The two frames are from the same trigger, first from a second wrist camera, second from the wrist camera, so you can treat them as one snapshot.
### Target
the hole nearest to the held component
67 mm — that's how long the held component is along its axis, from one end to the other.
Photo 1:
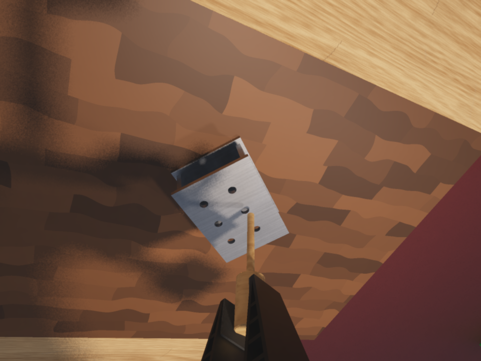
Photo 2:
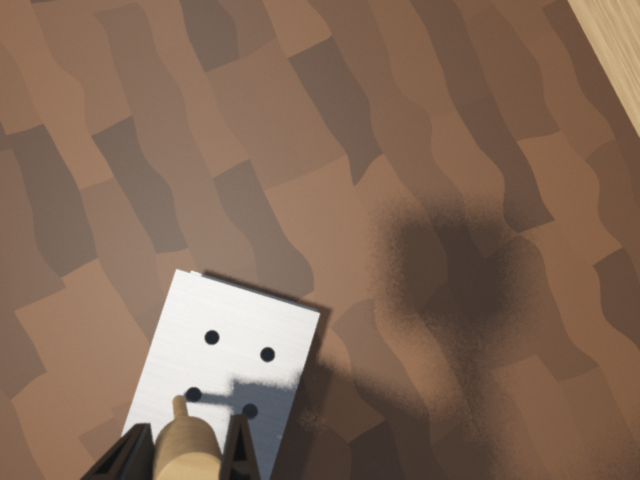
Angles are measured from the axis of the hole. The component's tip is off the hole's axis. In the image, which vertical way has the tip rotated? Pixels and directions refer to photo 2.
Up

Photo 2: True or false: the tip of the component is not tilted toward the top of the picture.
False

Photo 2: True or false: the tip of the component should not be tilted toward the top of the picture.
True

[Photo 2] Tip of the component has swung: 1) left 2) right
1

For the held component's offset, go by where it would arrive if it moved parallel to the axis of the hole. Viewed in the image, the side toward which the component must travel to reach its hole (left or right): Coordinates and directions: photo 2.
Right

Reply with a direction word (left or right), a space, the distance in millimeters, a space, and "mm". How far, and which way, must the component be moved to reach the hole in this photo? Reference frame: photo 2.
right 3.1 mm

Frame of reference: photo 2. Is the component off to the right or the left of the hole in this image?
The left
